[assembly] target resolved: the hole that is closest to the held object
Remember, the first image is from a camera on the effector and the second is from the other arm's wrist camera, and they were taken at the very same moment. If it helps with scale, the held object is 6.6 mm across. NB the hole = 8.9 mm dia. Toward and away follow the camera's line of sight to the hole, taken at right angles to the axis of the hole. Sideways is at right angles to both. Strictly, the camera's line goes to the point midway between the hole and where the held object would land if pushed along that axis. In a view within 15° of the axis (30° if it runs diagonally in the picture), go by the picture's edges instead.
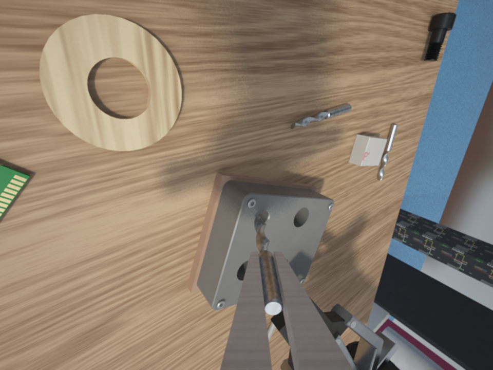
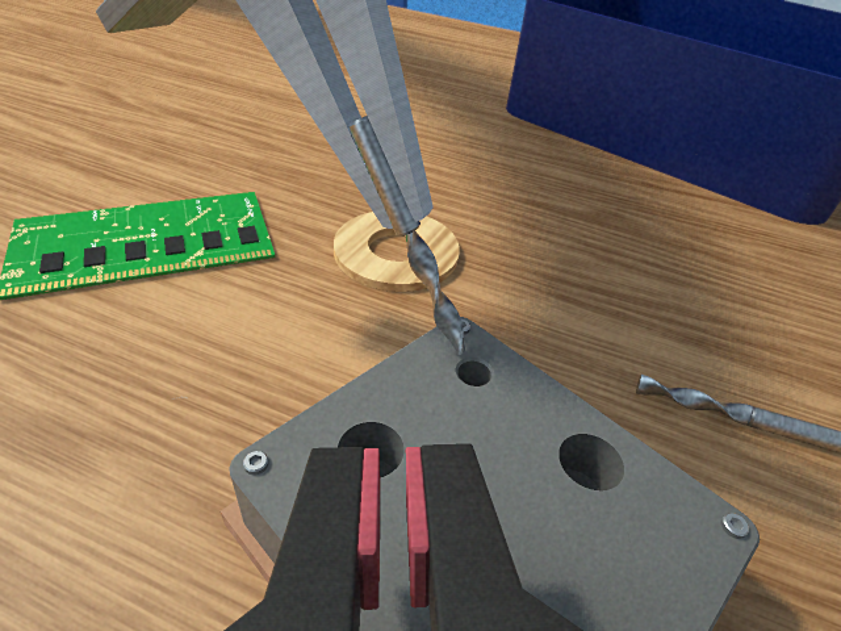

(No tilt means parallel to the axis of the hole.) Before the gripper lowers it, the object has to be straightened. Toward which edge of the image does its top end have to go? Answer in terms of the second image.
Right
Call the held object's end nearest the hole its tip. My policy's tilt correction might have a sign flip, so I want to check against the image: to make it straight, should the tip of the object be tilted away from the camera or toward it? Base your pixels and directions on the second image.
The tip should be tilted away from the camera.
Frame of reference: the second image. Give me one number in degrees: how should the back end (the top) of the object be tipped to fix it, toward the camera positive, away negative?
+16°
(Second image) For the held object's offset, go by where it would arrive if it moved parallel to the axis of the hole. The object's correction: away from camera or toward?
Toward the camera.
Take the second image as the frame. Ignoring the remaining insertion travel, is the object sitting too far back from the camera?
Yes.
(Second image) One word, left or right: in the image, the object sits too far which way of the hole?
left
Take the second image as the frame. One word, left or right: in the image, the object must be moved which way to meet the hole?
right
